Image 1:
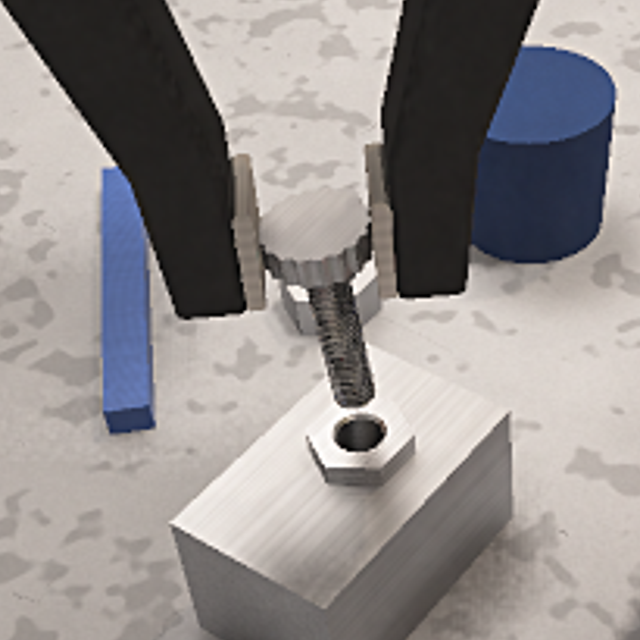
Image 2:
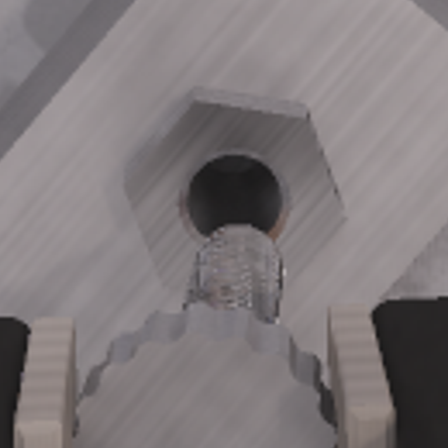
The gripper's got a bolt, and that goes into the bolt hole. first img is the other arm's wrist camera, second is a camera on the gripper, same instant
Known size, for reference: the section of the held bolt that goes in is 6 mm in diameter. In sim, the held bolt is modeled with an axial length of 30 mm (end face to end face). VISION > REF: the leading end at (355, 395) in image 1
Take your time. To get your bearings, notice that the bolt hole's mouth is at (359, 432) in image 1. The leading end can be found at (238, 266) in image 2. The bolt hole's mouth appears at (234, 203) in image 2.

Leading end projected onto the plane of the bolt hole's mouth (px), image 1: (361, 439)
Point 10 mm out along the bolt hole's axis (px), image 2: (236, 251)
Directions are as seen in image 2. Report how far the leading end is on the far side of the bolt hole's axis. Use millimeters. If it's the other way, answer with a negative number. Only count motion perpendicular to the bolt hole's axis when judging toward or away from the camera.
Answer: 1
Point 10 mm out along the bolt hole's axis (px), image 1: (352, 381)
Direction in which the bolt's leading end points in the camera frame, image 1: [0.10, 0.67, 0.73]
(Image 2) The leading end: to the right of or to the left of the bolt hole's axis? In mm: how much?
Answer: 0 mm
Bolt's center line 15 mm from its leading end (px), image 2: (223, 353)
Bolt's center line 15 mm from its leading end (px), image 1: (335, 314)
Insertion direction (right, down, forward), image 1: [0.02, 0.68, 0.73]
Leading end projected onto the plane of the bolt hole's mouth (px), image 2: (237, 223)
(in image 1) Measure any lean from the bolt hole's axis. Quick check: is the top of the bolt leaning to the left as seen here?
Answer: Yes.
